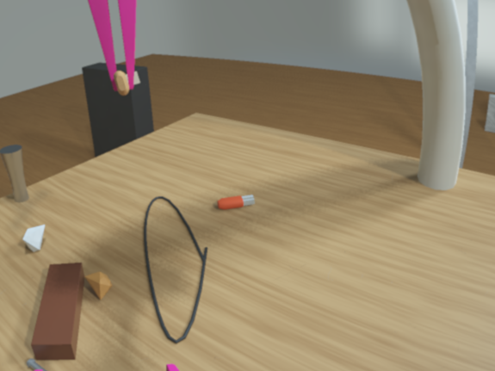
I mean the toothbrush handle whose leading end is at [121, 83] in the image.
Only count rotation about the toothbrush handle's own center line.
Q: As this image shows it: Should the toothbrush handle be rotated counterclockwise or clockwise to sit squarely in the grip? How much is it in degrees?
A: 11° clockwise
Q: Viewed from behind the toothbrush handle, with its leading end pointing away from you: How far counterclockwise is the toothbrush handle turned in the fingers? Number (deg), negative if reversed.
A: -11
